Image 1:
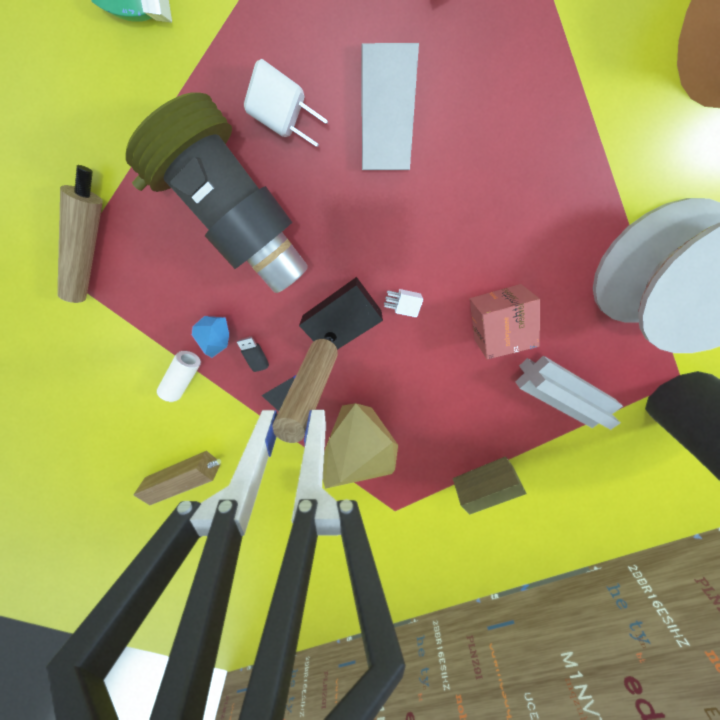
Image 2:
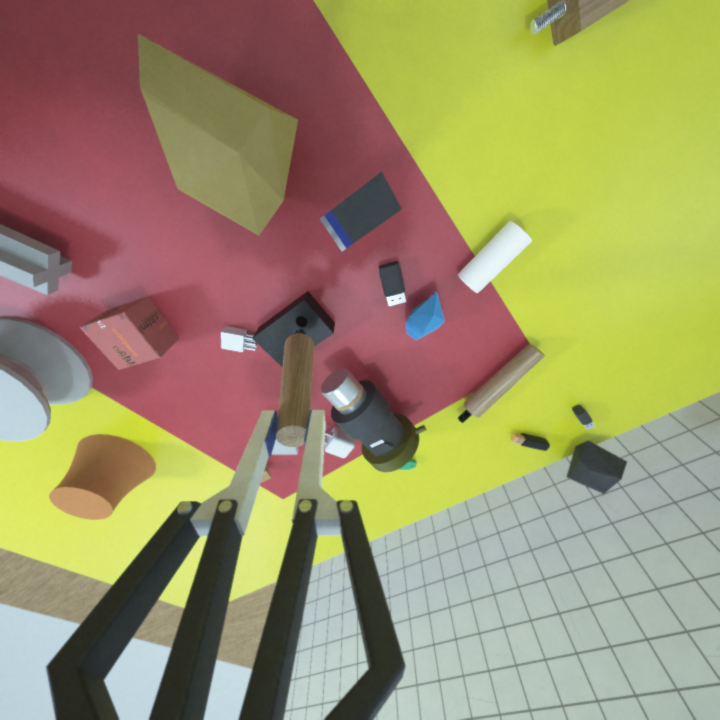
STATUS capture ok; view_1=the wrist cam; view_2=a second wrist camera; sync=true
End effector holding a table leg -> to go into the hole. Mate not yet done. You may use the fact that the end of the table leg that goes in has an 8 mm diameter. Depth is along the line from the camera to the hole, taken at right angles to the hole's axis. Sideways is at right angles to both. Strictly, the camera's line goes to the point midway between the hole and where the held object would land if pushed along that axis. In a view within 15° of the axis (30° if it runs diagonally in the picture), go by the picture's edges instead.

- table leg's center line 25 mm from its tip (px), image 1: [321, 357]
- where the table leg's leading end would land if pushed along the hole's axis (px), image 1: [329, 333]
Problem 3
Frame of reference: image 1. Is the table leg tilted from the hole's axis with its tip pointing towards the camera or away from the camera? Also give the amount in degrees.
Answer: 2 degrees away
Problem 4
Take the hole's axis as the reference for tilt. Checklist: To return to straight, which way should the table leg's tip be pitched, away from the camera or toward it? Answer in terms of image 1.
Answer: The tip should be pitched 2° toward the camera.
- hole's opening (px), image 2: [301, 322]
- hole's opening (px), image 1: [330, 337]
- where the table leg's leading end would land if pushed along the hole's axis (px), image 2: [302, 325]
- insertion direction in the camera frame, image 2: [0.00, -0.55, 0.83]
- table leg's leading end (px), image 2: [300, 333]
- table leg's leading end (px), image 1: [328, 341]
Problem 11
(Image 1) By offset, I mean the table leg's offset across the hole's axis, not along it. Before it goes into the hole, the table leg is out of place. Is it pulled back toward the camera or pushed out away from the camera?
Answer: Pulled back
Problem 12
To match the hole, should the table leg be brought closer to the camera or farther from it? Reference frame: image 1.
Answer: Farther
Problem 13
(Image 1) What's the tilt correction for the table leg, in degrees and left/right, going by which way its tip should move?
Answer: 7° left
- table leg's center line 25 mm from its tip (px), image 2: [299, 351]
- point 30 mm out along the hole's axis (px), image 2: [295, 341]
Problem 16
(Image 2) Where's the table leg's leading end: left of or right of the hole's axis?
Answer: right
